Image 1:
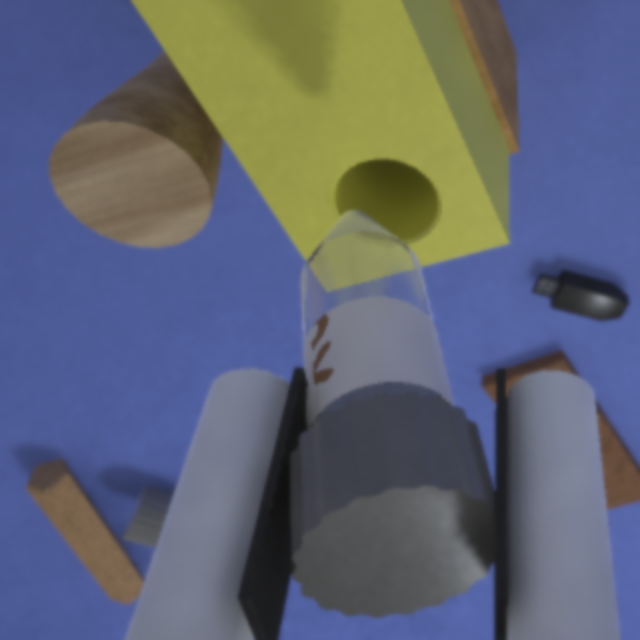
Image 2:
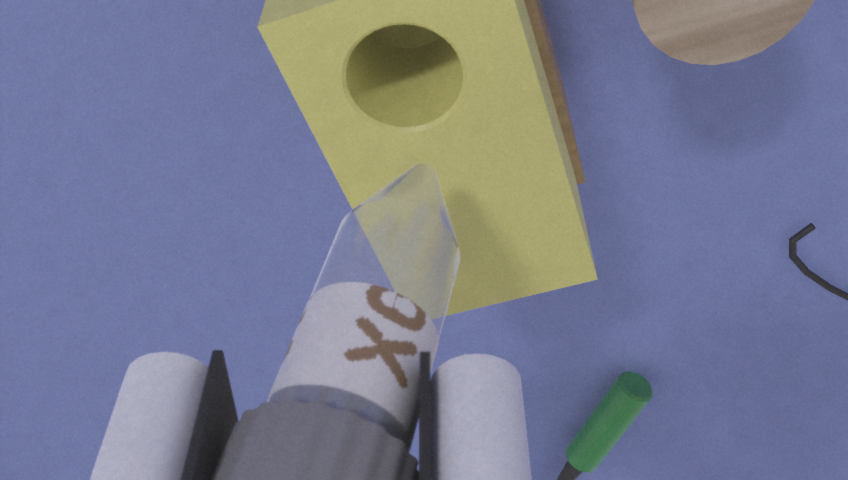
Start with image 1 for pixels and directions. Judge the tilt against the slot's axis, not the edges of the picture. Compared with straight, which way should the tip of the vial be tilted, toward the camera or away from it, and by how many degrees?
Toward the camera, 7°

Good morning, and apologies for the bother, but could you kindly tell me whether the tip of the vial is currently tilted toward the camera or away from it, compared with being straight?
Away

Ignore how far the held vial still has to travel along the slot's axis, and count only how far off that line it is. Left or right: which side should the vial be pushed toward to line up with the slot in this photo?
right

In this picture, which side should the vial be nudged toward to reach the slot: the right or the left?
It should be nudged toward the right.

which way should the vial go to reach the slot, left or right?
right

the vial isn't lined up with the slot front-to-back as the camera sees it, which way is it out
forward, toward the camera

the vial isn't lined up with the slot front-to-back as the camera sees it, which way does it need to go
back, away from the camera

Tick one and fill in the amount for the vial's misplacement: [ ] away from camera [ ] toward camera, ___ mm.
Toward camera, 7 mm

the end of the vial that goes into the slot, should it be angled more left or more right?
right
